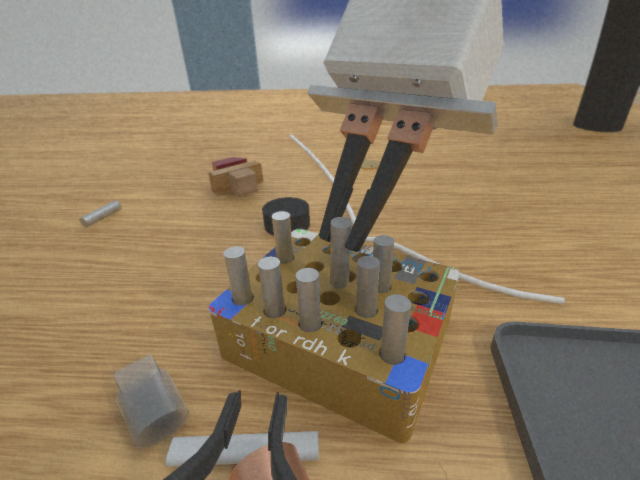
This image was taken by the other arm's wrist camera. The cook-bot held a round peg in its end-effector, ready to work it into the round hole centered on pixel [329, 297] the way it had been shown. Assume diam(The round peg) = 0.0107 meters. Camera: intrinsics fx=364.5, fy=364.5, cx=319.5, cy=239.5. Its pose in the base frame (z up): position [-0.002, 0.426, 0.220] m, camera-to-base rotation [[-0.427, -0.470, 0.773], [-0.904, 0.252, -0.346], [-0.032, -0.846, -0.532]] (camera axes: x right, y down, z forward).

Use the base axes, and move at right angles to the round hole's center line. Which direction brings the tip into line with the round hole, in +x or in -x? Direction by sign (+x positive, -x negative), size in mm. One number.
-5
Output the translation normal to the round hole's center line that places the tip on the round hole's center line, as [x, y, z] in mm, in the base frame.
[-4.9, 8.5, 0.0]
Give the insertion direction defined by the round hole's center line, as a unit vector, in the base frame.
[0.00, 0.00, -1.00]
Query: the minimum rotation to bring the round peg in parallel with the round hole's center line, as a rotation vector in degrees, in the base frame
[0, 3, 0]
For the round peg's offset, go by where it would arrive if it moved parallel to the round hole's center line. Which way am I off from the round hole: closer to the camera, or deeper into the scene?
Deeper into the scene.
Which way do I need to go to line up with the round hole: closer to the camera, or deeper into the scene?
Closer to the camera.
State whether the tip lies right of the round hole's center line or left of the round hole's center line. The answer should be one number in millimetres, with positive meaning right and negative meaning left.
+5
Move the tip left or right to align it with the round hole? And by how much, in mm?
Left, 5 mm
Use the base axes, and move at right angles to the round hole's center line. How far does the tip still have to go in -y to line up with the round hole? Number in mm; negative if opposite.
-9
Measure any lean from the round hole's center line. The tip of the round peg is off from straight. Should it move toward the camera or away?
toward
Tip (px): (339, 282)
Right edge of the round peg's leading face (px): (348, 282)
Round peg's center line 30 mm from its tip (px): (340, 238)
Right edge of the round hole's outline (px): (340, 297)
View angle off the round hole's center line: 49°
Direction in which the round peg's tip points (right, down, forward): [0.00, 0.82, 0.57]
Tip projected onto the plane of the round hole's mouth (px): (339, 287)
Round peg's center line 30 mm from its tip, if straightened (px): (339, 236)
